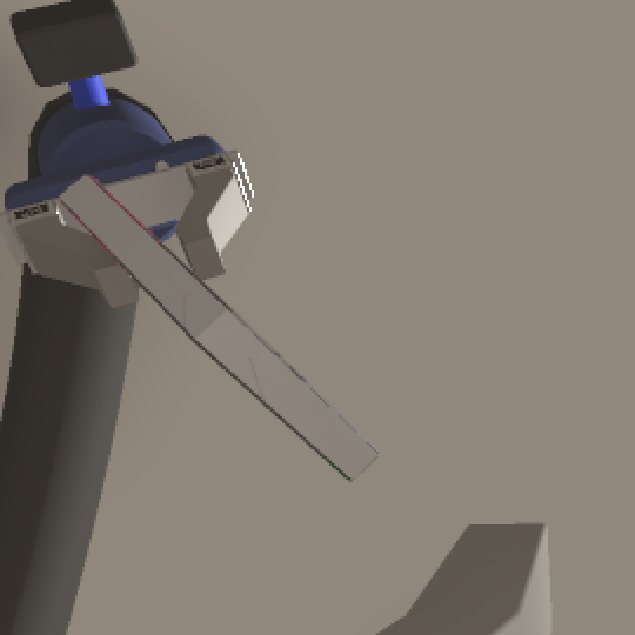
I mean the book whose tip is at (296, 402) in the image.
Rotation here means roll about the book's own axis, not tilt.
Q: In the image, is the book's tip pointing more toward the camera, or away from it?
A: toward
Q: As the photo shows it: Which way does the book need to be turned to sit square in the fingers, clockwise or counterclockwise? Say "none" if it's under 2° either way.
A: clockwise
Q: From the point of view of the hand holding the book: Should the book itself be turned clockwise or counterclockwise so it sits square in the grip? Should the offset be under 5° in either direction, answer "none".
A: counterclockwise
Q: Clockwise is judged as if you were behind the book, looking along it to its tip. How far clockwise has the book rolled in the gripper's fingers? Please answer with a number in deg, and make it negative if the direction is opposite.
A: +22
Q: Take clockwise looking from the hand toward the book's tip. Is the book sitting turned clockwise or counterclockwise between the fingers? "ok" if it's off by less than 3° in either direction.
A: clockwise
